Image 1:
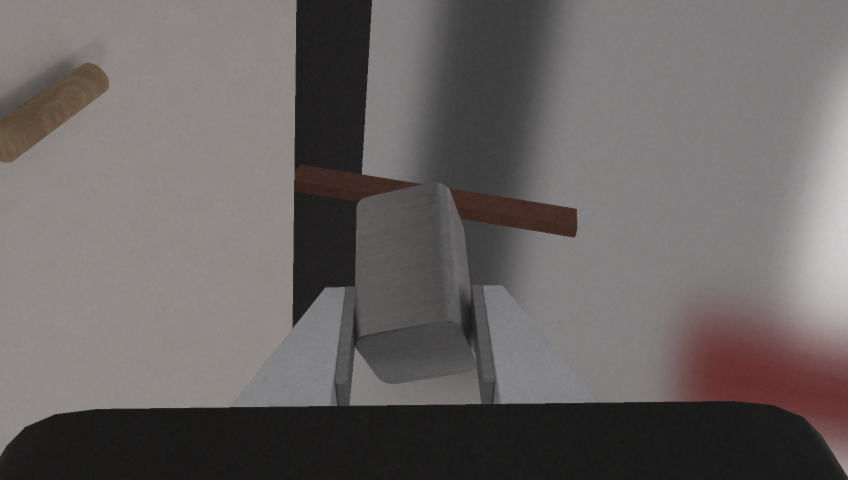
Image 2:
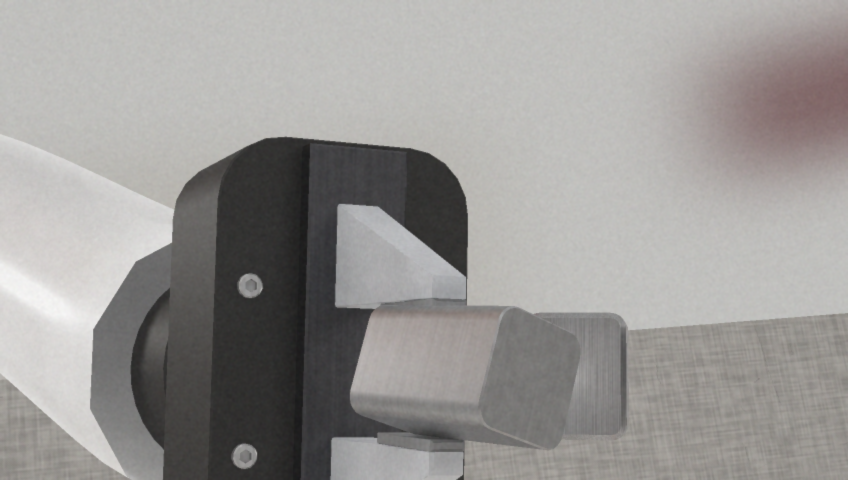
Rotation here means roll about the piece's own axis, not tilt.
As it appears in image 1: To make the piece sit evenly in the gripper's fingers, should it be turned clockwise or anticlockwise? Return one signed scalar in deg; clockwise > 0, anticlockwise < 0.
15.7

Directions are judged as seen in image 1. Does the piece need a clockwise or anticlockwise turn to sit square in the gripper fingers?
Clockwise

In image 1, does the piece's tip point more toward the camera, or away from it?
Away

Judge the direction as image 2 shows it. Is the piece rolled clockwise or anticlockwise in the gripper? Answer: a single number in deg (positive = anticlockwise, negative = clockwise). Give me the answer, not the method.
-15.7

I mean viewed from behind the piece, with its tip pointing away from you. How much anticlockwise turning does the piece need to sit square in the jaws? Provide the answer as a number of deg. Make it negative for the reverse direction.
-15.7
